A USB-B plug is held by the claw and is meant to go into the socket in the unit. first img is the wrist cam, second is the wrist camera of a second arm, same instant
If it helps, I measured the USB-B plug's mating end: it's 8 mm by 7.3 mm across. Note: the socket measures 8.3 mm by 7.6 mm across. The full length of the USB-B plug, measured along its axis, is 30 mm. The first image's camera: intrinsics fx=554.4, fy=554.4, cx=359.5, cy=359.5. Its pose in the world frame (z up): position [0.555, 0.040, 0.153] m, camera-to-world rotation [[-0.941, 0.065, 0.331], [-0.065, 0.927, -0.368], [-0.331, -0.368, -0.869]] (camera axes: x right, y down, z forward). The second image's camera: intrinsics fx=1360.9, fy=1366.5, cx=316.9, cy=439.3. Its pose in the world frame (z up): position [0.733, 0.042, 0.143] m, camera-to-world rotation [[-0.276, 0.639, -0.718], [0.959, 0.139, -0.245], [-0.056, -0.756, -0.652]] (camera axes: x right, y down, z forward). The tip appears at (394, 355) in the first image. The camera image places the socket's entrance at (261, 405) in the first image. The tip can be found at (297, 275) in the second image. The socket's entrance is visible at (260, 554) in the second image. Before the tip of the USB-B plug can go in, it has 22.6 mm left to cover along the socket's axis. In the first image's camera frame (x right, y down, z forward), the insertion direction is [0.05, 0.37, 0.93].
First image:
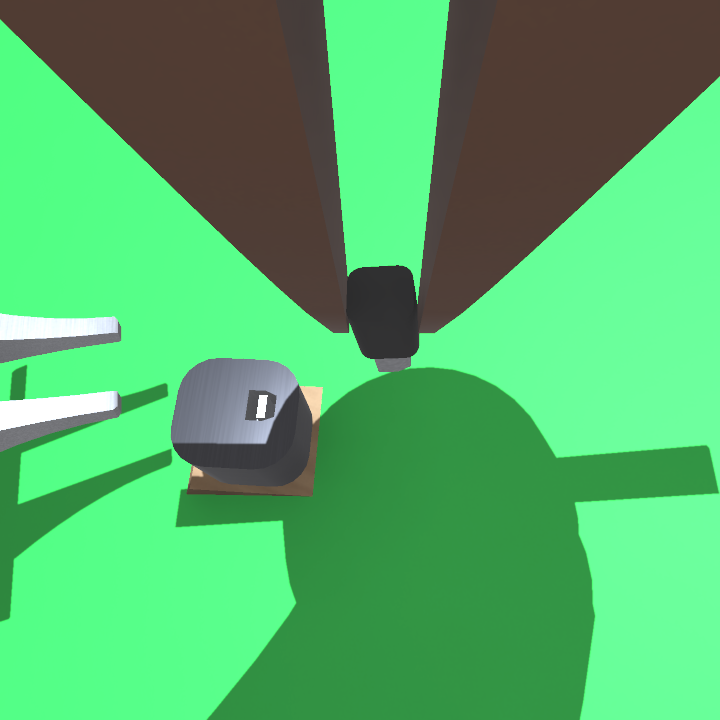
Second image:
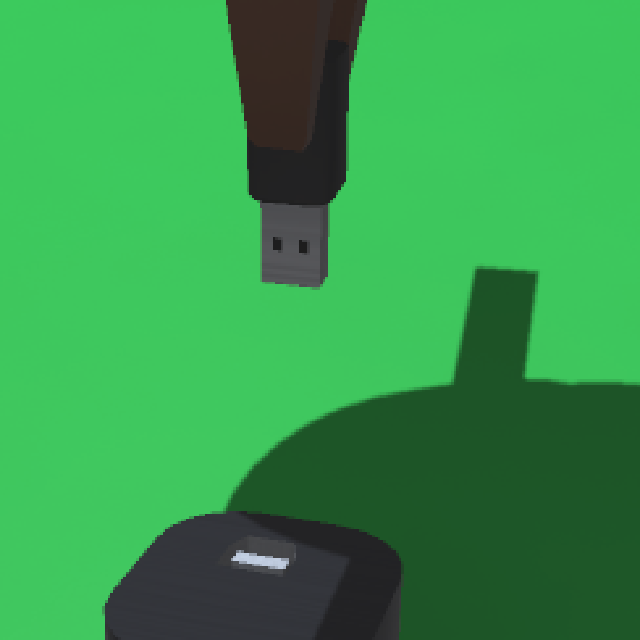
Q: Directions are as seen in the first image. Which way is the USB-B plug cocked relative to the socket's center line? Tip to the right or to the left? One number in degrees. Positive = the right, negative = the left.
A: 6
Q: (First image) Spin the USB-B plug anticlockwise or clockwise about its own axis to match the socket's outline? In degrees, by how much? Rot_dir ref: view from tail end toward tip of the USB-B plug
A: clockwise, 2°
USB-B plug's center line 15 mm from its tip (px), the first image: (388, 328)
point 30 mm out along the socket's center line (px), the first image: (231, 364)
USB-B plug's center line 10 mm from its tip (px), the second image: (297, 204)
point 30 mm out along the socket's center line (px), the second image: (262, 310)
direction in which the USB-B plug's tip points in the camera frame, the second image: [-0.01, 0.86, 0.51]
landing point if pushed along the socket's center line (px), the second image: (294, 430)
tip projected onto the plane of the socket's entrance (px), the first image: (394, 387)
